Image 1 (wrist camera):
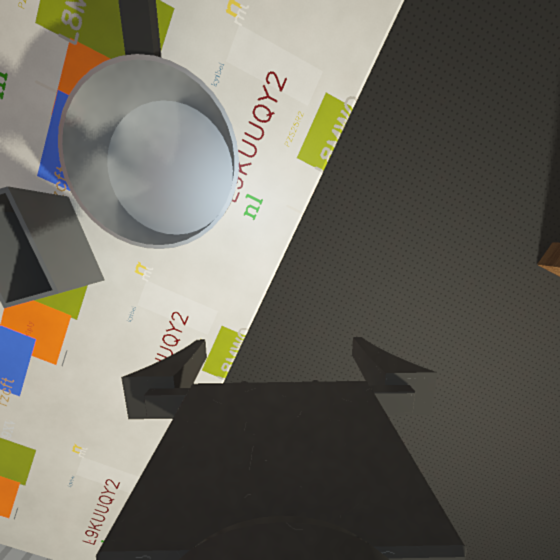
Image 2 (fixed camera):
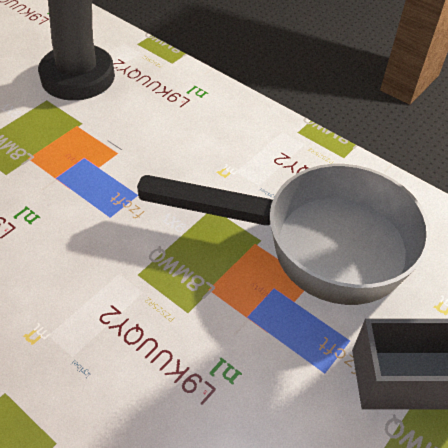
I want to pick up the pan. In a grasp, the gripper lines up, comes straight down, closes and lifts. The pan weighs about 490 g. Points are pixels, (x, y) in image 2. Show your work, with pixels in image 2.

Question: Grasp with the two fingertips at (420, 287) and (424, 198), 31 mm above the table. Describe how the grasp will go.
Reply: Way in: clear.
The fingers overlap it by 11 mm from their tips.
They meet a corner or a slope.
That's too steep for friction to hold.
Answer: It slips out as the fingers close.
